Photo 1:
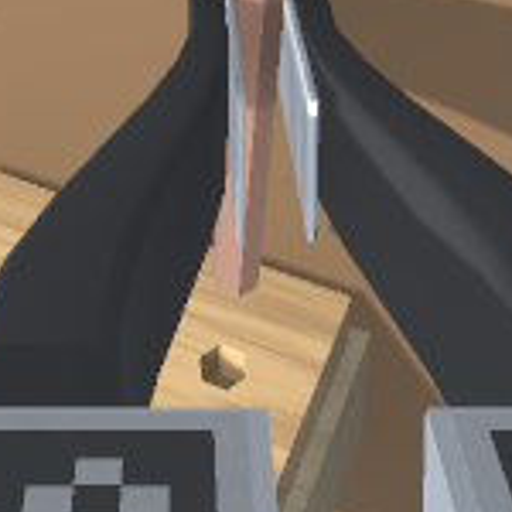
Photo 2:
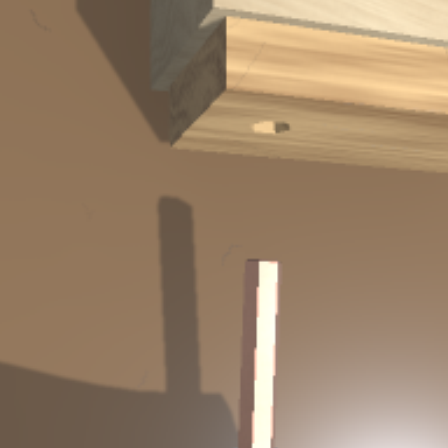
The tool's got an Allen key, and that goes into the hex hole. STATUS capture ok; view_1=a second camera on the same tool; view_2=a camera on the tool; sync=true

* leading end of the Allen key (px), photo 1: (234, 280)
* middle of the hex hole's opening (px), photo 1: (223, 366)
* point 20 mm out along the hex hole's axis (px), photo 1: (222, 258)
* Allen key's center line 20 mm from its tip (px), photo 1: (246, 139)
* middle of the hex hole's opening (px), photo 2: (270, 127)
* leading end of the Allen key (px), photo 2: (263, 260)
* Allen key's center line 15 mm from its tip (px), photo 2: (259, 373)
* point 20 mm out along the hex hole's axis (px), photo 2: (273, 272)
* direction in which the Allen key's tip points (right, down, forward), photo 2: [0.04, -1.00, -0.02]
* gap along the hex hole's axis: 19 mm
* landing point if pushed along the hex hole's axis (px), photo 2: (260, 123)
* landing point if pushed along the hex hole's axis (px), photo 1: (234, 380)

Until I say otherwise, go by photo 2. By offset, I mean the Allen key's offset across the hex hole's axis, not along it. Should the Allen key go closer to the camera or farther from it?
Farther

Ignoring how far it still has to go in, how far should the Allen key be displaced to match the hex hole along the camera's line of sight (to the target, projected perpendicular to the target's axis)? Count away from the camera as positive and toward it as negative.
+2 mm

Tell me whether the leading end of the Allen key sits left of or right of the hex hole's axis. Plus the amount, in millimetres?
left, 1 mm

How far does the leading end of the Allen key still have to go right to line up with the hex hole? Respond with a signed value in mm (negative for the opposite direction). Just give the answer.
1

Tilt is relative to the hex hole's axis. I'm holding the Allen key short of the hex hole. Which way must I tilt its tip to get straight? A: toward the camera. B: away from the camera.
B

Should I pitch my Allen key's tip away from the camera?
Yes.

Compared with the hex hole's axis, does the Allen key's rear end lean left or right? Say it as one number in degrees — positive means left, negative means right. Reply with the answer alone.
3.2

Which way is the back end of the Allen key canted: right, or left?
It's canted left.

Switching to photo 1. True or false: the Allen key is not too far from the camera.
True

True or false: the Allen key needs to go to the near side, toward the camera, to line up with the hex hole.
False
